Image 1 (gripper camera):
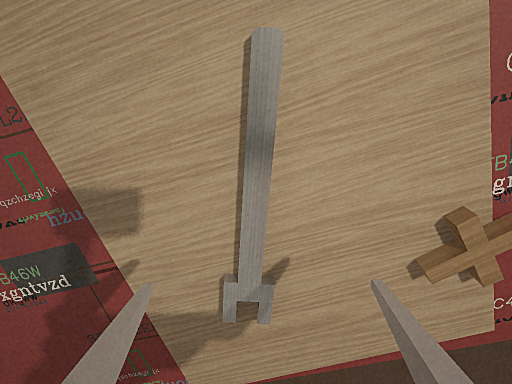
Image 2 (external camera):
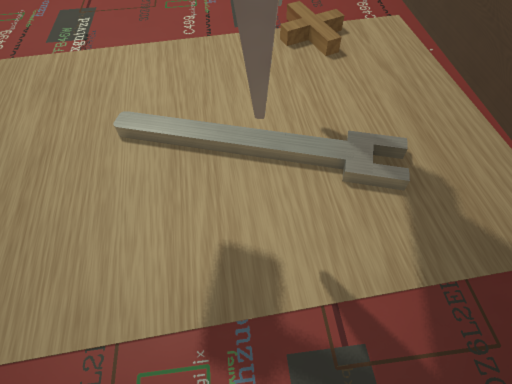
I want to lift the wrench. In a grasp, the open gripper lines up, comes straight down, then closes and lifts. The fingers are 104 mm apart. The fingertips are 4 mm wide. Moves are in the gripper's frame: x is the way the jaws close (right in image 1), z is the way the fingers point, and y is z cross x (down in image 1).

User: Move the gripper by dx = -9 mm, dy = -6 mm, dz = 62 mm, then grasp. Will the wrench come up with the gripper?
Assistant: No
